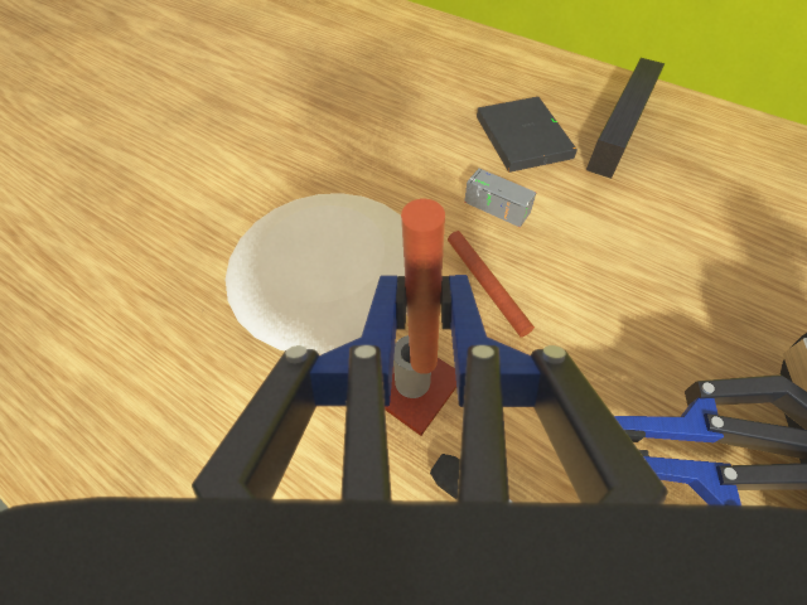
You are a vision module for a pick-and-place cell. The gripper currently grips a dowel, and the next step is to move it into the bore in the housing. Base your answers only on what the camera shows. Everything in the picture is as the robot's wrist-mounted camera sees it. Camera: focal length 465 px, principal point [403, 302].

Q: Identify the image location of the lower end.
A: [423, 361]
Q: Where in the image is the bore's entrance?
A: [412, 351]
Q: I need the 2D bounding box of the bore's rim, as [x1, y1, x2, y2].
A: [400, 341, 424, 362]
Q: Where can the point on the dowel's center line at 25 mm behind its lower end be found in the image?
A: [423, 331]
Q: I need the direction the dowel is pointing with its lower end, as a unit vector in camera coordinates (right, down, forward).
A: [0.04, 0.52, 0.85]
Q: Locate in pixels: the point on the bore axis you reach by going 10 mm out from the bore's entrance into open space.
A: [412, 342]
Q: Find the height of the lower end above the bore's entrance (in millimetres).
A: 39
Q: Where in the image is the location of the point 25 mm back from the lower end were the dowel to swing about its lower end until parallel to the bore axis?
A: [425, 329]
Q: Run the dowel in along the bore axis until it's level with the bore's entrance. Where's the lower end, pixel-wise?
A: [422, 399]
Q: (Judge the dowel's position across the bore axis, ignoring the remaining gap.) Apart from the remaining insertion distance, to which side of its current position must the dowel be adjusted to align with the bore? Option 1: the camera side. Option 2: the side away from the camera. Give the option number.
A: 2
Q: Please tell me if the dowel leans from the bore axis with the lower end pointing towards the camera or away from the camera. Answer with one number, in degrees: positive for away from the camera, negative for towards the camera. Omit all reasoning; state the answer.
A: 1
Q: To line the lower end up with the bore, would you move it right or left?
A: Left
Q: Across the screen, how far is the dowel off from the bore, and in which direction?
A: 5 mm to the right
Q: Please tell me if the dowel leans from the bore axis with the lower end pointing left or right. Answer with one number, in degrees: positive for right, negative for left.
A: 1
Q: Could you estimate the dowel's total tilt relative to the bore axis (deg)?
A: 2
